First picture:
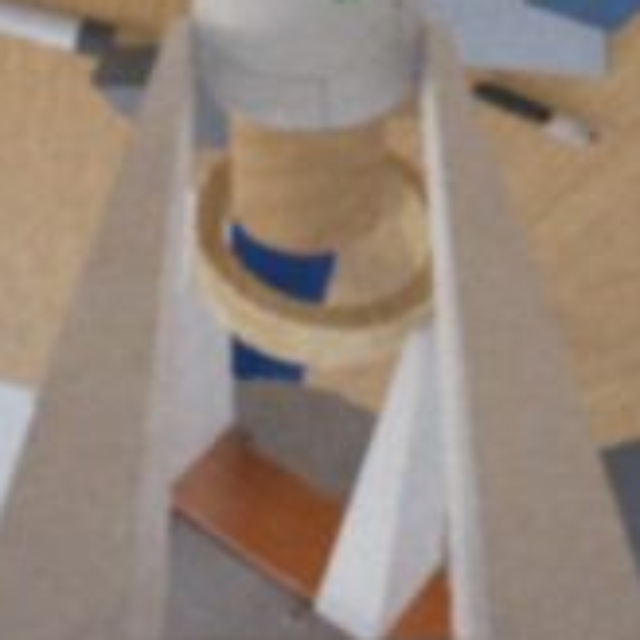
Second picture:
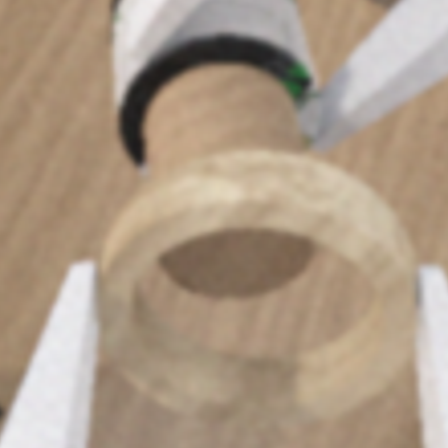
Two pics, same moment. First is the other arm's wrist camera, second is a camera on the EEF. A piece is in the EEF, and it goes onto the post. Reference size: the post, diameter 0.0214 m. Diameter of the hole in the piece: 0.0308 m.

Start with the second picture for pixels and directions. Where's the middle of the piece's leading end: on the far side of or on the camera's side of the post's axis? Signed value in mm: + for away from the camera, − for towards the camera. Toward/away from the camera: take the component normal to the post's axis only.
2.0
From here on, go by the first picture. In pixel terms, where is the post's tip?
(308, 207)
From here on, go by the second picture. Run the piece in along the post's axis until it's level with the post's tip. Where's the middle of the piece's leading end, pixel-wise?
(256, 255)
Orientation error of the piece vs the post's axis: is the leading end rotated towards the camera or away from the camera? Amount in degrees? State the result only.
away, 2°
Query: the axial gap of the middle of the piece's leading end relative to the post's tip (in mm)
3.1 mm
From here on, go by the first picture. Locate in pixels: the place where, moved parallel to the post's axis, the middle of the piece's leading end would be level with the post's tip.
(327, 206)
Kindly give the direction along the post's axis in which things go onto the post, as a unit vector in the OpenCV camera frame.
[0.00, -0.81, -0.59]
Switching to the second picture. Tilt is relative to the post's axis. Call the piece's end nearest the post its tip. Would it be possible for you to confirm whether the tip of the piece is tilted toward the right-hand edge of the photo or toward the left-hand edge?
It is tilted toward the right-hand edge.
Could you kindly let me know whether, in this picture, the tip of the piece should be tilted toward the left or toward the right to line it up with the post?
The tip should be tilted toward the left.
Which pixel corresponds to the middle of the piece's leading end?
(259, 272)
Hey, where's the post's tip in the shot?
(239, 246)
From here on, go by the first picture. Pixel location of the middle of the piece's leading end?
(326, 222)
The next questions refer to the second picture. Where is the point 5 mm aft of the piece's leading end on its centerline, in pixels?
(257, 300)
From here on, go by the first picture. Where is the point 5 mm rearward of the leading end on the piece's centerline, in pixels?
(322, 243)
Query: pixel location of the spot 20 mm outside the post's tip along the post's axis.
(308, 300)
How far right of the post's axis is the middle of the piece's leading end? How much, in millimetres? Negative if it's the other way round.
2.7
